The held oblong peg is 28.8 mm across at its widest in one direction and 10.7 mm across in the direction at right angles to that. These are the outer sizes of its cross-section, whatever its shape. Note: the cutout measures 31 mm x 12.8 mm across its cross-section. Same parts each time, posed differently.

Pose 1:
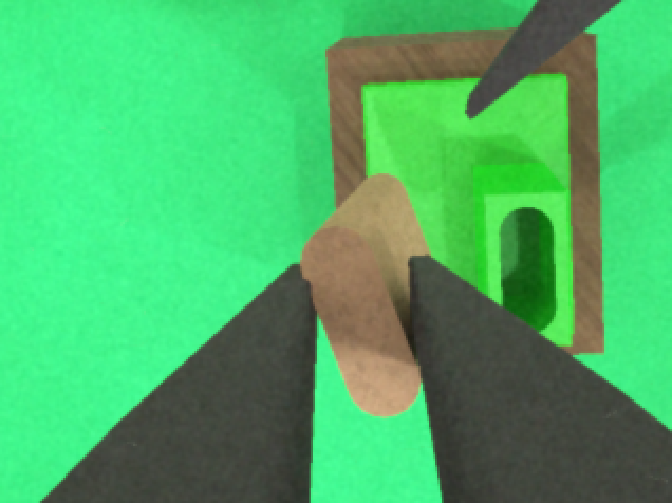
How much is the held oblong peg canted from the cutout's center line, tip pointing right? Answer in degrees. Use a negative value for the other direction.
+4
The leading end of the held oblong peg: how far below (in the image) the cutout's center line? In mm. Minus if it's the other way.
-14
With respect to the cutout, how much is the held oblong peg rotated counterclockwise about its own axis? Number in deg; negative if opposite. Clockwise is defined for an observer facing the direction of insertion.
+18
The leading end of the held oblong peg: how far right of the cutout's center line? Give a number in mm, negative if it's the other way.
-31
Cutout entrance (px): (528, 271)
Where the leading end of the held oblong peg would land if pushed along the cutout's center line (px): (398, 213)
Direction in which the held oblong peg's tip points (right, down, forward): [0.12, -0.08, 0.99]
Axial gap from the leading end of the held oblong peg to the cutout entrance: 25 mm

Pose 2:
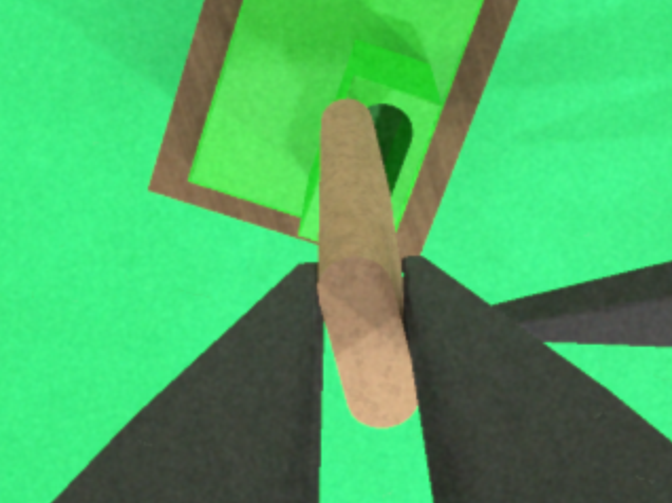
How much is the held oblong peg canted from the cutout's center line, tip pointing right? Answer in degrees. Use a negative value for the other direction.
-2
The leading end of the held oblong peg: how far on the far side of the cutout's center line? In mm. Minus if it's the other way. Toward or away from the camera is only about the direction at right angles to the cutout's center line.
-3
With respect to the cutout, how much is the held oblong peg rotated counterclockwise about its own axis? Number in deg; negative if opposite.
+32
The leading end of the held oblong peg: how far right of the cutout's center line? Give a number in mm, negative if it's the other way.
-3
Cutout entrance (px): (368, 171)
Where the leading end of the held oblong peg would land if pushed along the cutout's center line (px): (356, 160)
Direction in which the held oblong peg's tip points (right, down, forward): [-0.02, -0.35, 0.94]
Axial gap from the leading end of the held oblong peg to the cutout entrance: 2 mm

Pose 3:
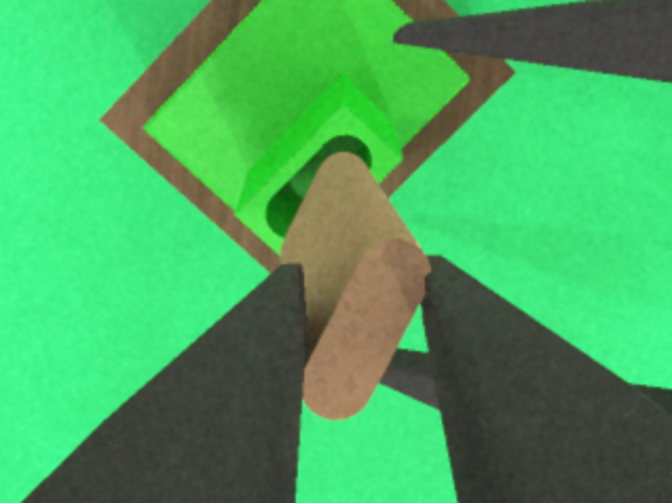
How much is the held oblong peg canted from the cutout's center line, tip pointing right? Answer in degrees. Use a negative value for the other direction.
-5
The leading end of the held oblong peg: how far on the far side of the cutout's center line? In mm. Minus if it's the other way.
-2
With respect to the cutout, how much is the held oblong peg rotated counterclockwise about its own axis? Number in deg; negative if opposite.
+17
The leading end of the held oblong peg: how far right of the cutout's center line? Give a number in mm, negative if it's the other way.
+2
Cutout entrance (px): (318, 187)
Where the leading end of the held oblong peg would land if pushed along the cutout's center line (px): (325, 181)
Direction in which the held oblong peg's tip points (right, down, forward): [-0.11, -0.17, 0.98]
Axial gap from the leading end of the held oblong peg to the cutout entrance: 26 mm

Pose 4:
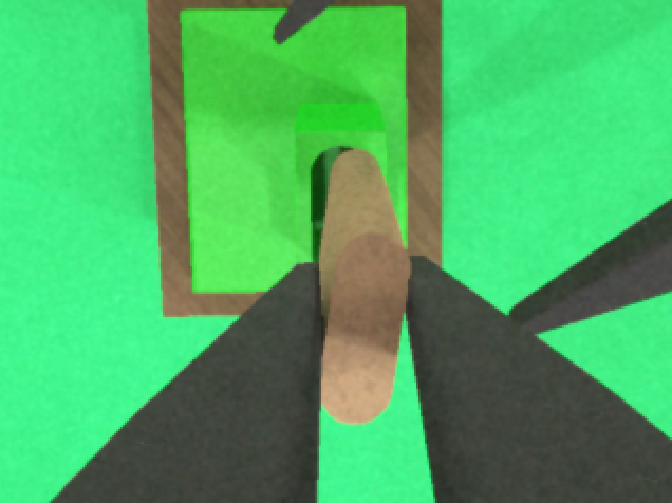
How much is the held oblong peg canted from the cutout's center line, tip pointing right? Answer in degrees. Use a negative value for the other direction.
-1
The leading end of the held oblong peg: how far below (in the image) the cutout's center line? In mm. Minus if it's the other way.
0
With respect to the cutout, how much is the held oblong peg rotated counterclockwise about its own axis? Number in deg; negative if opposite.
-9
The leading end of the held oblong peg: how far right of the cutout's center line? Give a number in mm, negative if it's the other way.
+2
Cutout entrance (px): (341, 217)
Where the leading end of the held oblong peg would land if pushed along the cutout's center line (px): (350, 215)
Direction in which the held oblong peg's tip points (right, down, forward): [-0.03, -0.16, 0.99]
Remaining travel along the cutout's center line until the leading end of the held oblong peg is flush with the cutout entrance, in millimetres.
Can't tell exactly when looking along the axis: roughly 0 to 6 mm. A look from the side would help.

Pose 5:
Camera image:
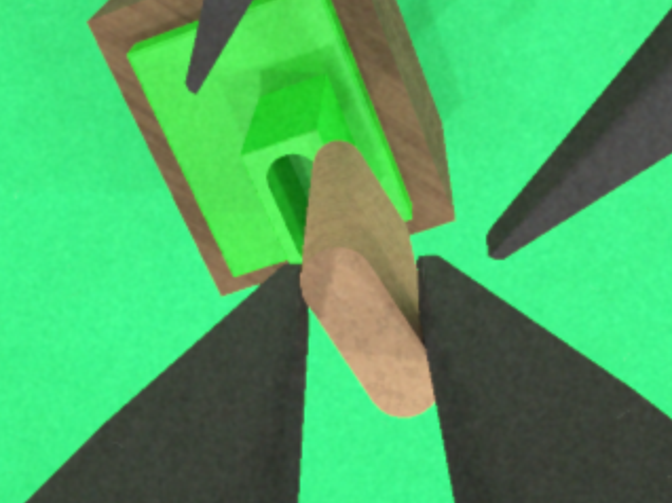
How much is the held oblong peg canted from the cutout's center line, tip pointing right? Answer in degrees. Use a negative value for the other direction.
-1
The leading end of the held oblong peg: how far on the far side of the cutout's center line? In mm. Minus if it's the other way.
-15
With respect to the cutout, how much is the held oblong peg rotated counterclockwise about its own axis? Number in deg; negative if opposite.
+11
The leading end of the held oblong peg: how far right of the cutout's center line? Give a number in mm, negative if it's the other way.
+12
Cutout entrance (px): (308, 211)
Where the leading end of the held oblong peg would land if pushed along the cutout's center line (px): (363, 158)
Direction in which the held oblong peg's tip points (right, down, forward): [-0.01, -0.21, 0.98]
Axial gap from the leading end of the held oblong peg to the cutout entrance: 23 mm

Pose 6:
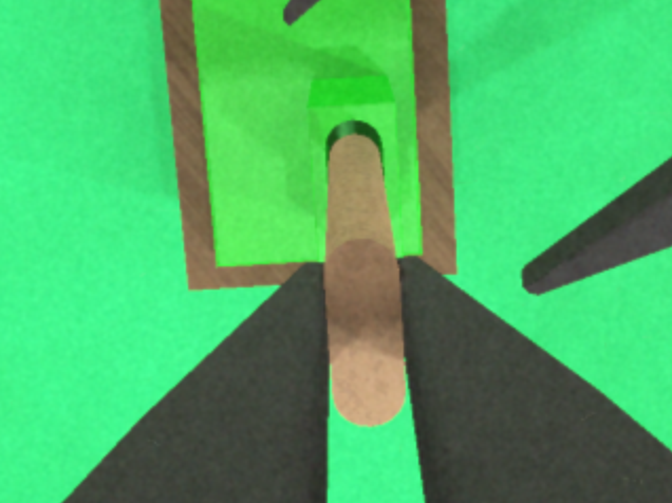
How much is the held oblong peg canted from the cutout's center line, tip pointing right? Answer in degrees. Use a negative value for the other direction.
0
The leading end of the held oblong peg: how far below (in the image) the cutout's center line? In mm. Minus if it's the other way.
0
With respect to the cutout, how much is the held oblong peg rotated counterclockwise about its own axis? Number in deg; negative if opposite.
0
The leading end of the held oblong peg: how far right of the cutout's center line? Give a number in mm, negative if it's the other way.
0
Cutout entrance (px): (356, 188)
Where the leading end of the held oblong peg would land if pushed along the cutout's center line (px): (356, 188)
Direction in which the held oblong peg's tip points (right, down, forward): [-0.01, -0.21, 0.98]
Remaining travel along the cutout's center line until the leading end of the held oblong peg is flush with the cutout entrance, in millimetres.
Can't tell exactly when looking along the axis: roughly 0 to 17 mm. A look from the side would help.
